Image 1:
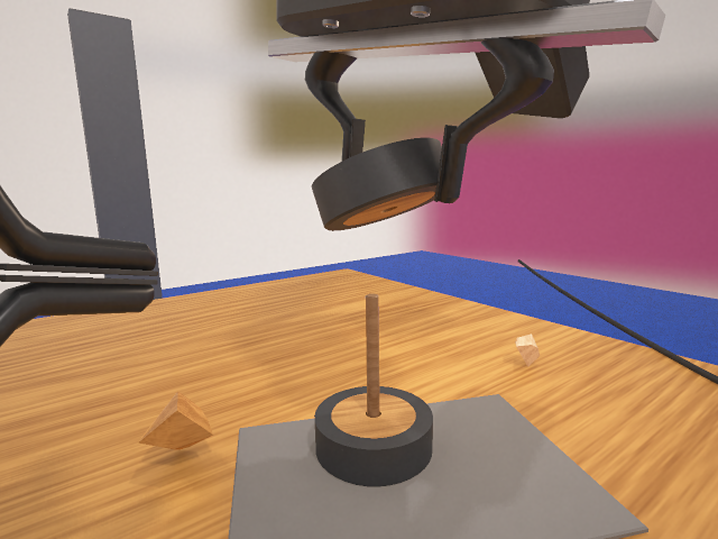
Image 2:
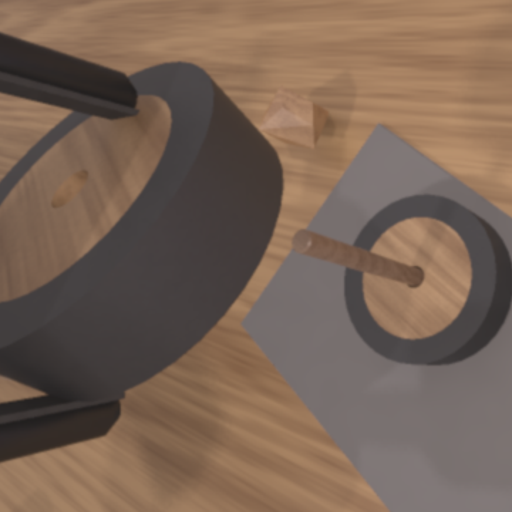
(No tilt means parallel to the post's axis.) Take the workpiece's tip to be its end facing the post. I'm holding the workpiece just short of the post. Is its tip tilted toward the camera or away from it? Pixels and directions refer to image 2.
Toward the camera.
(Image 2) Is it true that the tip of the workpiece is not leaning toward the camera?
No
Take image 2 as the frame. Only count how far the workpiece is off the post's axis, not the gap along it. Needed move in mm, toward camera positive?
-1.7 mm
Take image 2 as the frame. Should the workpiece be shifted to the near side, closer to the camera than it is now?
No
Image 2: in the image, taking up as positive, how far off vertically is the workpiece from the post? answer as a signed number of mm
-8.2 mm
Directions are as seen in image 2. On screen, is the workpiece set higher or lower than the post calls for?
lower
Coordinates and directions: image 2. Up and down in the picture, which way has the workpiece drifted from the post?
Down
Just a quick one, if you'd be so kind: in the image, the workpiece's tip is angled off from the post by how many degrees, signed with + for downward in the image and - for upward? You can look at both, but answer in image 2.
+21°
